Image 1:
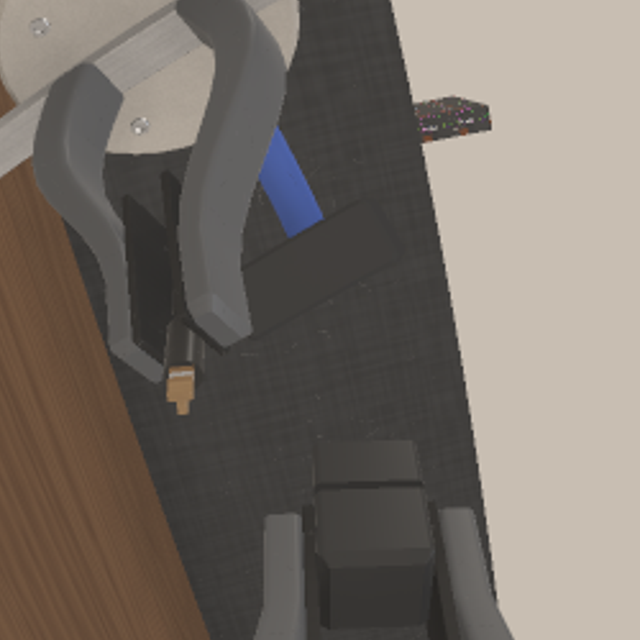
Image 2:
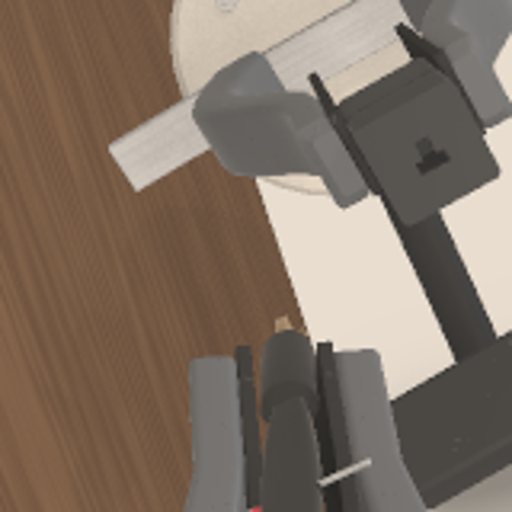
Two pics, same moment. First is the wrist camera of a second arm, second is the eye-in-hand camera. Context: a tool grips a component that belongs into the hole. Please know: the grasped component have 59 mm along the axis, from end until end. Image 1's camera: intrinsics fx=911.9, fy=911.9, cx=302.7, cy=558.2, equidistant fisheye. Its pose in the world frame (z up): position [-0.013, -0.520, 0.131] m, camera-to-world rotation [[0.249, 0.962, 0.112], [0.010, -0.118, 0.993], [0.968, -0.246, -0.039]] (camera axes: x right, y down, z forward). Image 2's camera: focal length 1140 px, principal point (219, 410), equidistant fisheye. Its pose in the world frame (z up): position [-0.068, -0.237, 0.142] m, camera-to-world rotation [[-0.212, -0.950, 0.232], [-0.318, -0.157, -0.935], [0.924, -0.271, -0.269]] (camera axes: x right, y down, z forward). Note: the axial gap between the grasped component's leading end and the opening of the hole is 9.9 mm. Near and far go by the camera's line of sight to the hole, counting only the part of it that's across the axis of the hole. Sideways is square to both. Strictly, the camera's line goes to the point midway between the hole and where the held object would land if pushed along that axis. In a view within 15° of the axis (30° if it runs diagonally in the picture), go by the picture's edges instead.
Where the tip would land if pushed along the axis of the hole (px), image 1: (176, 444)
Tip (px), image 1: (181, 404)
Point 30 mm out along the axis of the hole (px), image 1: (351, 370)
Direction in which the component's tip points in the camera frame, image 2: [0.04, -0.44, 0.90]
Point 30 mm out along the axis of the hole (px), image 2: (475, 214)
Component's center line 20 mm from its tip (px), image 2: (288, 394)
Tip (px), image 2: (287, 329)
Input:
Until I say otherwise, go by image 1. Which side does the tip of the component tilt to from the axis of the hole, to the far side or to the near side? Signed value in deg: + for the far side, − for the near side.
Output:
-1.0
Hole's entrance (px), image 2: (428, 154)
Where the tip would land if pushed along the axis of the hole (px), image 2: (283, 303)
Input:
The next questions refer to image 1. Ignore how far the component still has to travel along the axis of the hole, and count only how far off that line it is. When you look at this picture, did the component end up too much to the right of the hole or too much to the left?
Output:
left
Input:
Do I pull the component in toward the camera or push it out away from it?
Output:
Push it out away from the camera, 7 mm.
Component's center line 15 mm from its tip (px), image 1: (184, 354)
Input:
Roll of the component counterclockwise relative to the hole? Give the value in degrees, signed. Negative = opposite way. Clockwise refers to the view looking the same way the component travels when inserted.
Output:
-2.7
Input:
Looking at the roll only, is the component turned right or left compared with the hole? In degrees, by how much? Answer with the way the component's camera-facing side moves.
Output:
Left, 2.7°
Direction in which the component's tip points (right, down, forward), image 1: [0.07, 0.70, -0.71]
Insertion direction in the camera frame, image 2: [0.00, -0.43, 0.90]
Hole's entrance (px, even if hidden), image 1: (363, 480)
